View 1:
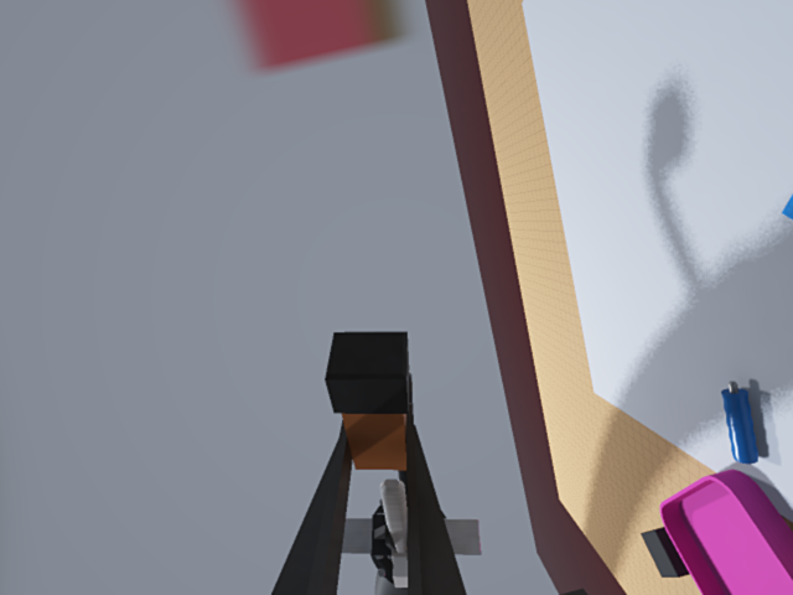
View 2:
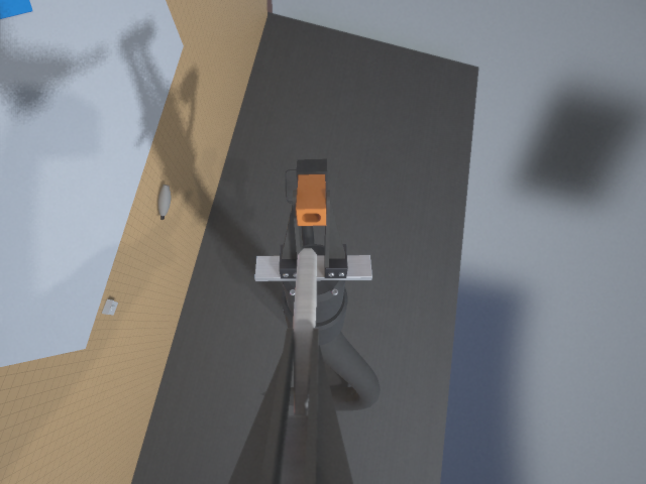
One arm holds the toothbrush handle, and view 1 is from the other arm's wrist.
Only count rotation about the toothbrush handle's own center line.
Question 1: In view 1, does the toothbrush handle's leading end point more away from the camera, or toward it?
toward
